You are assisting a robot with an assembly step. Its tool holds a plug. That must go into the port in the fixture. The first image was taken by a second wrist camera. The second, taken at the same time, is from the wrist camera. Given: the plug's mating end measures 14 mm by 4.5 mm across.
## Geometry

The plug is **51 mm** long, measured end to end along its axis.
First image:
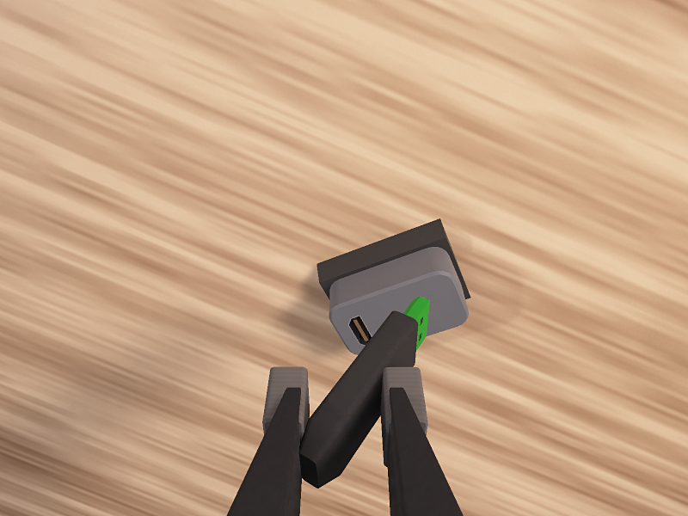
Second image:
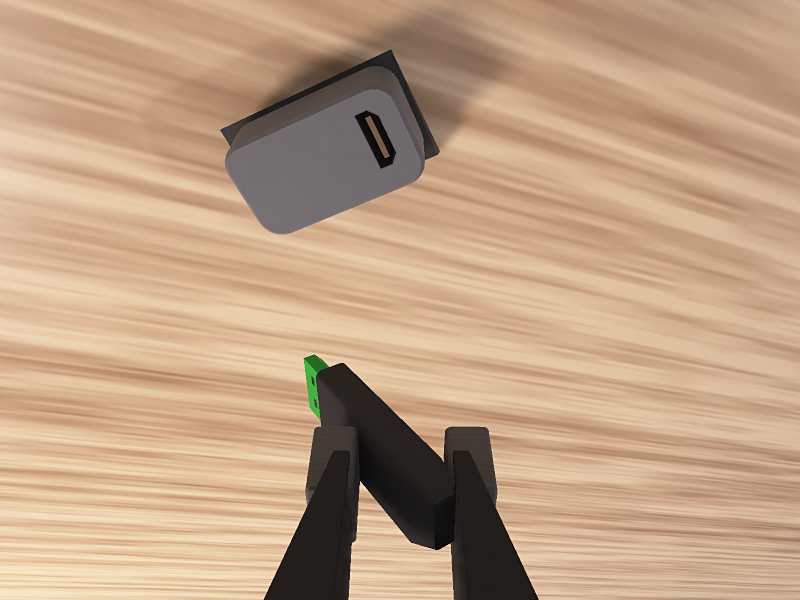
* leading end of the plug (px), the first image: (420, 315)
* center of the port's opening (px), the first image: (360, 332)
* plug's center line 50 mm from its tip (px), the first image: (311, 467)
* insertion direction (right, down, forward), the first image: [0.01, -0.58, 0.82]
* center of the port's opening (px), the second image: (377, 138)
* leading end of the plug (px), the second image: (315, 379)
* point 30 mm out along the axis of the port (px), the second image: (373, 194)
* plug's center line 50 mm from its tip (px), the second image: (442, 519)
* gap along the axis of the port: 39 mm
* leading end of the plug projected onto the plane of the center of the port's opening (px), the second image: (330, 284)
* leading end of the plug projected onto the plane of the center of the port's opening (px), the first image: (407, 233)
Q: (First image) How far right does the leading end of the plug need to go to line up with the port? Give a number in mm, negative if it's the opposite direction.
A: -19
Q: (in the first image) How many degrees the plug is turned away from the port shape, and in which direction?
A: 24.1° clockwise
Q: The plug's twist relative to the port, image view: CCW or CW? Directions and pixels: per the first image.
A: CW
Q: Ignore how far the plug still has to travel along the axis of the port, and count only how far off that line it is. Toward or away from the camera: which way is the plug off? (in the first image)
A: Toward the camera
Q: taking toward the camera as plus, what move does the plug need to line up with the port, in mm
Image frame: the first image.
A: -41 mm
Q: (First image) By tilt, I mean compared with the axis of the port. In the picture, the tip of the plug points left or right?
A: right
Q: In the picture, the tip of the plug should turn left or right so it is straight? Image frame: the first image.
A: left
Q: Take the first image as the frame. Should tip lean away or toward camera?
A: away
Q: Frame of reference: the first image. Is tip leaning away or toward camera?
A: toward
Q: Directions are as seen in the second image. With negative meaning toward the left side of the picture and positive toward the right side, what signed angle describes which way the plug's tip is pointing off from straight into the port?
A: -31.0°
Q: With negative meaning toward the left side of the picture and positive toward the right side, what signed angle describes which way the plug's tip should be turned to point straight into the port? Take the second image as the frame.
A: +31.0°
